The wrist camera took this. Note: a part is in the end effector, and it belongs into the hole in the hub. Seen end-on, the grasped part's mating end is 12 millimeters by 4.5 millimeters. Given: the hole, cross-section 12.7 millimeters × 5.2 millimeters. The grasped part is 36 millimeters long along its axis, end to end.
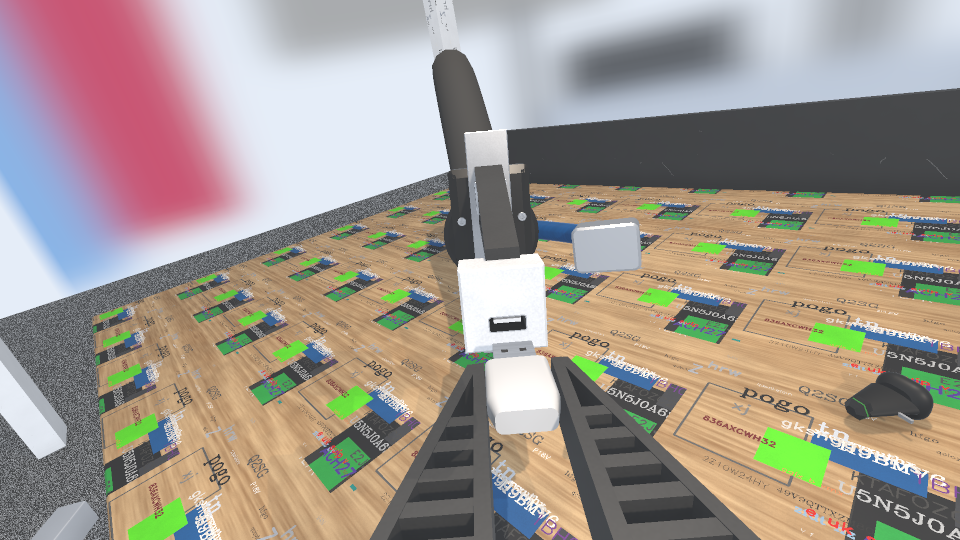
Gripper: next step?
It's lined up and straight, so guide it straight in.

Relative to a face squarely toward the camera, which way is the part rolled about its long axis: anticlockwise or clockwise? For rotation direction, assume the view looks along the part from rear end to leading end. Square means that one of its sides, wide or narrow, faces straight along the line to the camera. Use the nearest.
clockwise

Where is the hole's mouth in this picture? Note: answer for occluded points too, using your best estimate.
(507, 323)

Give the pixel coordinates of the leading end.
(512, 348)

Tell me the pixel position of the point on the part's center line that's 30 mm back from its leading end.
(523, 406)

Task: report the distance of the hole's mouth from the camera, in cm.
14.3 cm

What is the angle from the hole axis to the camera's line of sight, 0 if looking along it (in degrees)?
23°

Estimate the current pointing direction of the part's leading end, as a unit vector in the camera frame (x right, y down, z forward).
[-0.01, -0.26, 0.97]

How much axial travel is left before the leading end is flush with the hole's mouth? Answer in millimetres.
19 mm

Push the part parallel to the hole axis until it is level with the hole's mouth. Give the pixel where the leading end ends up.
(507, 323)

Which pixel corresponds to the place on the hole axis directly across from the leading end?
(512, 348)
